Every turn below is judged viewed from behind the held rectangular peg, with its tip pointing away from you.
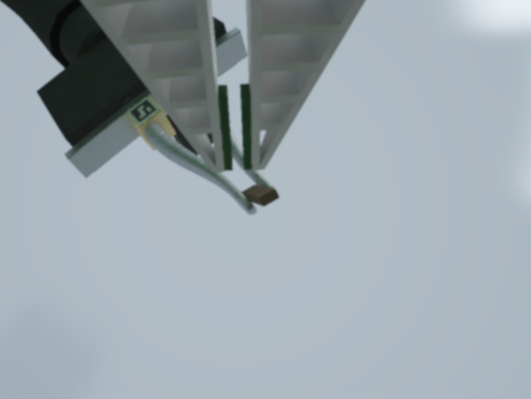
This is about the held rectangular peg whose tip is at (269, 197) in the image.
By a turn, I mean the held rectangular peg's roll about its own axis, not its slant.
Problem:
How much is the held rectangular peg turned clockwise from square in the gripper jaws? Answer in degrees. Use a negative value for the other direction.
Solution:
-10
